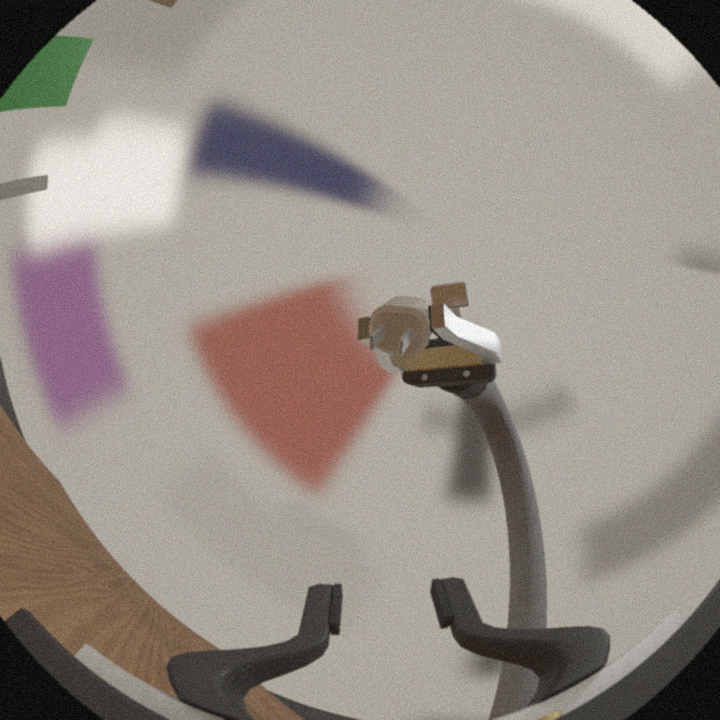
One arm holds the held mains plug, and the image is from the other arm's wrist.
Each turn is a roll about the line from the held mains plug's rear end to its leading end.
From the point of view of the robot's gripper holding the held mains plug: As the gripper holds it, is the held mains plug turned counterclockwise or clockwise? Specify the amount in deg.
18 deg counterclockwise
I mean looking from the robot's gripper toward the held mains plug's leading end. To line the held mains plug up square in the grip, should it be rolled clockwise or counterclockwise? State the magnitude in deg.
18 deg clockwise
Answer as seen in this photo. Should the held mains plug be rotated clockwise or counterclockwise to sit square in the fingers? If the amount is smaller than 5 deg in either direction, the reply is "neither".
Counterclockwise
